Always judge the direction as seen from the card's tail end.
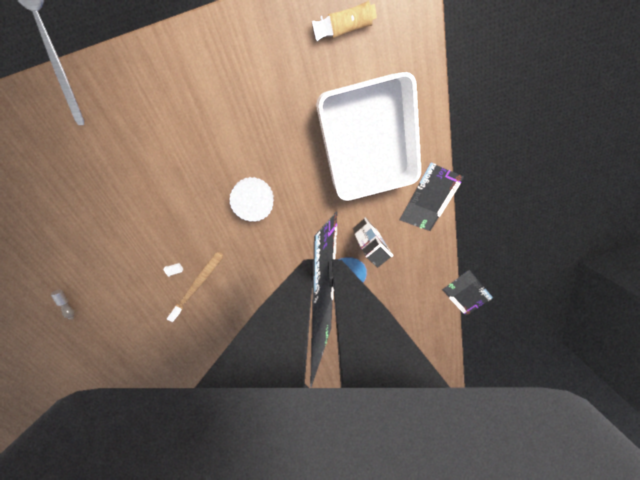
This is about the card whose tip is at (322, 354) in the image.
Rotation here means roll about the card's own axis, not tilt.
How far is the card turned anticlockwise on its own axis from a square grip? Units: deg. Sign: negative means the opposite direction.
-13
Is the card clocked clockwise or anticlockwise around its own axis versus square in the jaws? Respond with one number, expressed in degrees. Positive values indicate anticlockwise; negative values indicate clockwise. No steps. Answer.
-13
